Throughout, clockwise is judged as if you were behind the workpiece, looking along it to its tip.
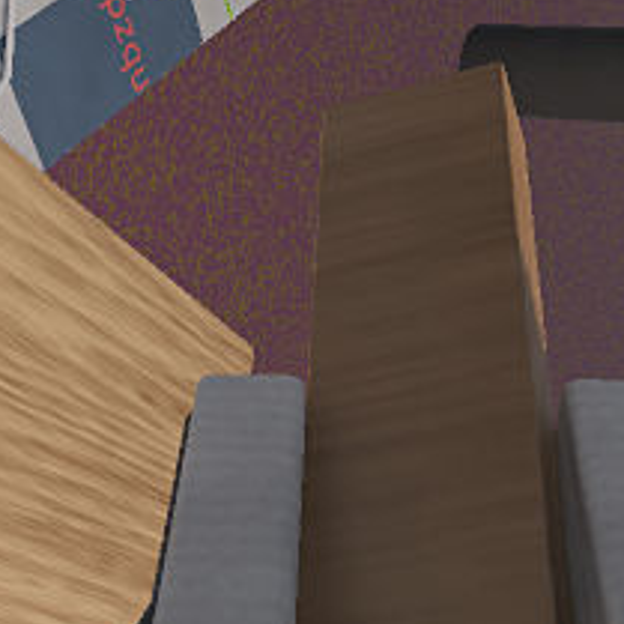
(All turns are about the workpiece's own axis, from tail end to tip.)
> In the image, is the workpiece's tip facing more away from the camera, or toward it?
Away

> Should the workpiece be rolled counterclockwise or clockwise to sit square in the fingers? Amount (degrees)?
19° clockwise

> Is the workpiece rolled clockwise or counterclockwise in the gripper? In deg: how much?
19° counterclockwise
